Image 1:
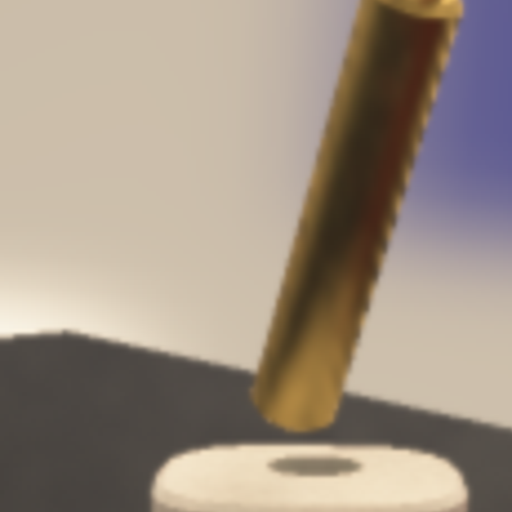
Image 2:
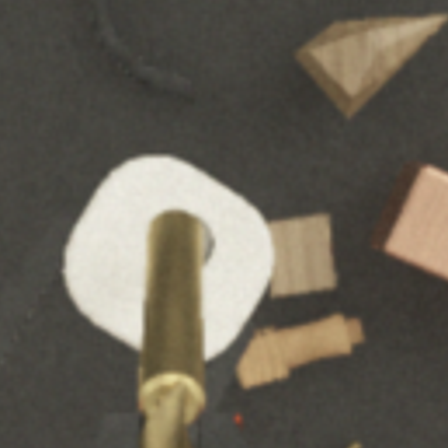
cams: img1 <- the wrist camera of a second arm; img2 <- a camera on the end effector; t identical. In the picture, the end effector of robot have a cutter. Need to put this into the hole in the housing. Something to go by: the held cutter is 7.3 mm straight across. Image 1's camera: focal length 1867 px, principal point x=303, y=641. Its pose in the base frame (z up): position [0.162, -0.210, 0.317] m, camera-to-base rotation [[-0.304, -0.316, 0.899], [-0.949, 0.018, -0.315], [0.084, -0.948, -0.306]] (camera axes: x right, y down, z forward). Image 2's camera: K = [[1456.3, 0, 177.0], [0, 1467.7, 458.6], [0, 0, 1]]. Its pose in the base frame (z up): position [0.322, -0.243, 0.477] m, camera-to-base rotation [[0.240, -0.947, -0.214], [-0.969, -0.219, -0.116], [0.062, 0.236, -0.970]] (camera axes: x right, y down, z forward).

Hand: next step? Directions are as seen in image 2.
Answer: Swing the cutter's back end 28° up in the image, pivoting on its leading end. Move the cutter 1 mm right and 2 mm down in the image. Then push it straight in.
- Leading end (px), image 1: x=291, y=409
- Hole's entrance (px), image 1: x=314, y=465
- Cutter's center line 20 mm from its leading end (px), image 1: x=353, y=201
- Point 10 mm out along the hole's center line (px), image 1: x=315, y=346
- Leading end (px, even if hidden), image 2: x=175, y=230
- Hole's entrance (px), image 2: x=184, y=243
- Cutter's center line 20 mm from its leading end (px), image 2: x=173, y=316
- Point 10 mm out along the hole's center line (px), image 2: x=184, y=247
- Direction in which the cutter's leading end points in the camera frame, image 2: [0.01, -0.63, 0.78]
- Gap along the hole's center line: 5 mm
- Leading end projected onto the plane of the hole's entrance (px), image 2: x=175, y=229
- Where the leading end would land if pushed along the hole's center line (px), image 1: x=291, y=463
